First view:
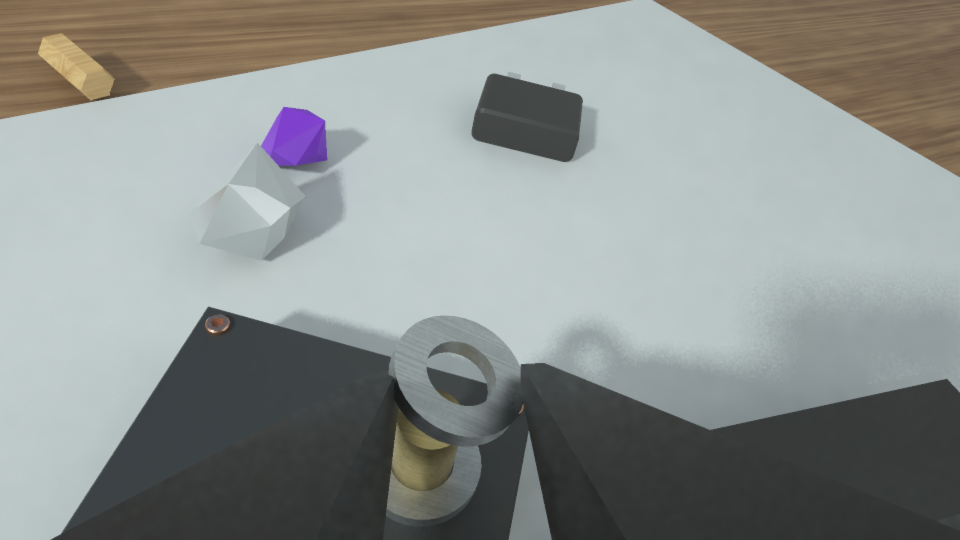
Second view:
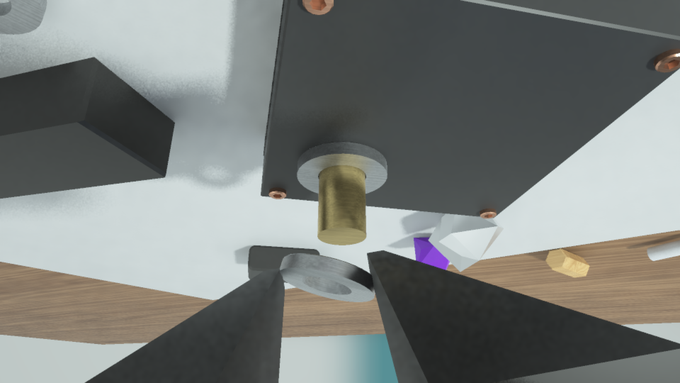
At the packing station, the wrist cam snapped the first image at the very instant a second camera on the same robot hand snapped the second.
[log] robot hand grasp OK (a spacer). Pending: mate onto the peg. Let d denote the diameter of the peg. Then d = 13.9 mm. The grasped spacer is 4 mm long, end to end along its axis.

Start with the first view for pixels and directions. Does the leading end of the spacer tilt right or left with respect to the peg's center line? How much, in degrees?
13° left
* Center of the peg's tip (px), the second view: [341, 236]
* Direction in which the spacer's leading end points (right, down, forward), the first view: [-0.38, 0.62, 0.68]
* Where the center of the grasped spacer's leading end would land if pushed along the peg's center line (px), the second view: [330, 240]
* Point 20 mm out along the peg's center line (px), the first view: [443, 363]
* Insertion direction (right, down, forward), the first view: [-0.16, 0.65, 0.74]
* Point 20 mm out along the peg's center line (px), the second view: [341, 307]
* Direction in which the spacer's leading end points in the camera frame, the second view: [0.23, -0.87, 0.42]

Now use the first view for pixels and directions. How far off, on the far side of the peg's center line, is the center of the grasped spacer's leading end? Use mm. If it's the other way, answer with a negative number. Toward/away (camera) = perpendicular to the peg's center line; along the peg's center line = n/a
3.2
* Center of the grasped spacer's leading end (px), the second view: [329, 271]
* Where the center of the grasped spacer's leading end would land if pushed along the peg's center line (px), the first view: [448, 407]

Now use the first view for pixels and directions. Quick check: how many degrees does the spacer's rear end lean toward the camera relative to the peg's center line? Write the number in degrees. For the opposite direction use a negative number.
-3

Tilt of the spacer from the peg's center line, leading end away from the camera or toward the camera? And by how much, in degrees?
3° toward
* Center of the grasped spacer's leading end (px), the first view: [454, 383]
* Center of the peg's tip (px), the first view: [431, 418]

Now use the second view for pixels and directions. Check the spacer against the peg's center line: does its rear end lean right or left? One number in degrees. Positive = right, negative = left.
-13

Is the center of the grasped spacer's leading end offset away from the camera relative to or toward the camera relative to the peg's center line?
Away

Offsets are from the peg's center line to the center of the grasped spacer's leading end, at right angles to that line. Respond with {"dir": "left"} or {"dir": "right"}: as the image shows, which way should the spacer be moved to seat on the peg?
{"dir": "right"}

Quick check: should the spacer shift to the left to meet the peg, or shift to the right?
It should shift to the right.
